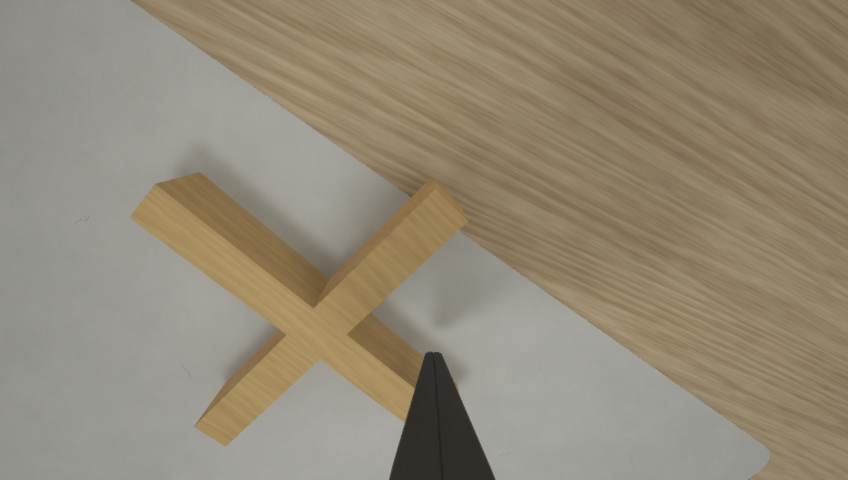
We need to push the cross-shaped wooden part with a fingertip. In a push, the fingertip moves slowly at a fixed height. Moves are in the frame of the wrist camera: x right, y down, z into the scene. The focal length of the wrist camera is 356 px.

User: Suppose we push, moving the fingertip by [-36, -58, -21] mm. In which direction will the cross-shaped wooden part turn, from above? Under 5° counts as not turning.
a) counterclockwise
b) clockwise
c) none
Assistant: a

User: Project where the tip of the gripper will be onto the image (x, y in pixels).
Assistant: [350, 234]

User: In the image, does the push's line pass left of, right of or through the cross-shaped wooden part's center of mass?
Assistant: Right of it
